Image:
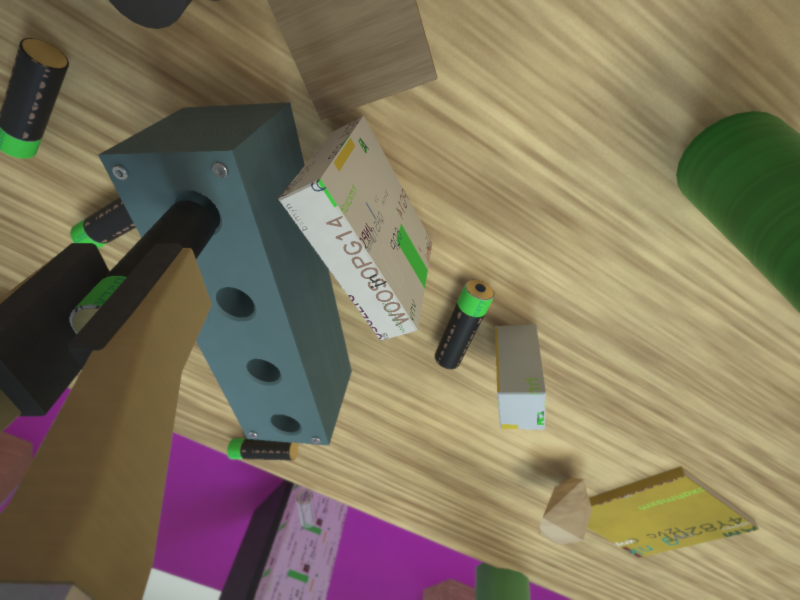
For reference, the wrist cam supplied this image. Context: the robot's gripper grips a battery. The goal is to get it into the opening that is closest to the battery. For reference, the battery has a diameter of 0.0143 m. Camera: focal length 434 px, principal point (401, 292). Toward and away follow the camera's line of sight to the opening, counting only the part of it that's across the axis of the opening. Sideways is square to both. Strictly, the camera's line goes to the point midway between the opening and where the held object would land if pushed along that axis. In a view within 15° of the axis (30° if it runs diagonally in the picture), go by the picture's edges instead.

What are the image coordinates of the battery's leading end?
(193, 220)
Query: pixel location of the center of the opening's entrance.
(195, 213)
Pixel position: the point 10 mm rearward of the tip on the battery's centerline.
(179, 237)
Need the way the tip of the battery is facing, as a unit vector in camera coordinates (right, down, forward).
[0.02, -0.62, 0.79]
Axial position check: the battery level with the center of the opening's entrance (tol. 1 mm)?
No
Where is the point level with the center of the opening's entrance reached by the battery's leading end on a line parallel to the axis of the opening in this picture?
(203, 210)
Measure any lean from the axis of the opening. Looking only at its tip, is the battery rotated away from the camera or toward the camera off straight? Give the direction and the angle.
Away from the camera, 6.0°
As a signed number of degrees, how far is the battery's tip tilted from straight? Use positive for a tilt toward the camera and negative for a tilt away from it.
-6.0°
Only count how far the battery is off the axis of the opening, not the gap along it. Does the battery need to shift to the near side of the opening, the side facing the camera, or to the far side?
far
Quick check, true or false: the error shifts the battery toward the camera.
True
